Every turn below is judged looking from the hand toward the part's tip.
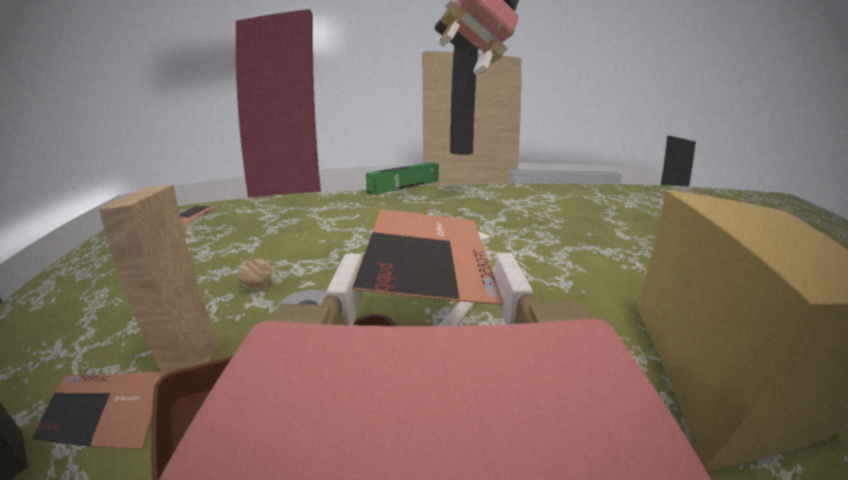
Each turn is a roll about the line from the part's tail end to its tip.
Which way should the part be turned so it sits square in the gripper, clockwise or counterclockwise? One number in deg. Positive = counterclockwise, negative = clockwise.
7
